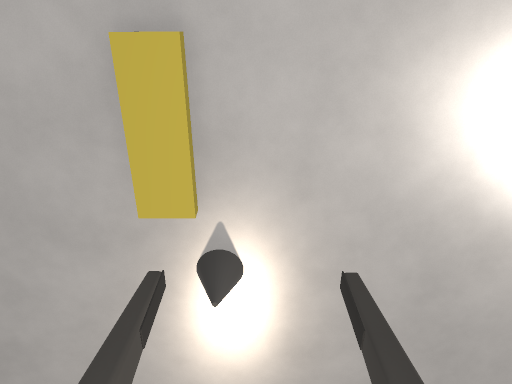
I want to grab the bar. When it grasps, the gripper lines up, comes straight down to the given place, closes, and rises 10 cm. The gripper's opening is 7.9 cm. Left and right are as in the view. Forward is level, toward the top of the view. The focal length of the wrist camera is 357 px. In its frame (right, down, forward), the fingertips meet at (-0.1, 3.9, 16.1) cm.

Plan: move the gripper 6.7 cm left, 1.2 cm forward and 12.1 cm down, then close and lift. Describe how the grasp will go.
It's held firmly, and lifts cleanly.

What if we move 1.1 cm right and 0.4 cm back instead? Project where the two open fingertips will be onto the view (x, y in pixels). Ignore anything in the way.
(190, 285) and (364, 287)

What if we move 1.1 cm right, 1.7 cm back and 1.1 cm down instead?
(196, 290) and (355, 291)
